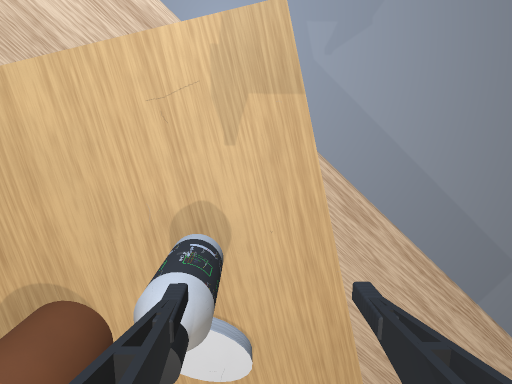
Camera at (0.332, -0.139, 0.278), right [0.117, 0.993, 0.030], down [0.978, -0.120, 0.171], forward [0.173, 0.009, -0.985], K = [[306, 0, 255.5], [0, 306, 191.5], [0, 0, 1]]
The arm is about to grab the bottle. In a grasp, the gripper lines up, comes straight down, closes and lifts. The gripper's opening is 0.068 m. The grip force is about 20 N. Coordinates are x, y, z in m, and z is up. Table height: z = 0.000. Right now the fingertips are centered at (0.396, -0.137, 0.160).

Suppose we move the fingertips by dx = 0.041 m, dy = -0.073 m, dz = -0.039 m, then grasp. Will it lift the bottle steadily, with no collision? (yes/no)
yes
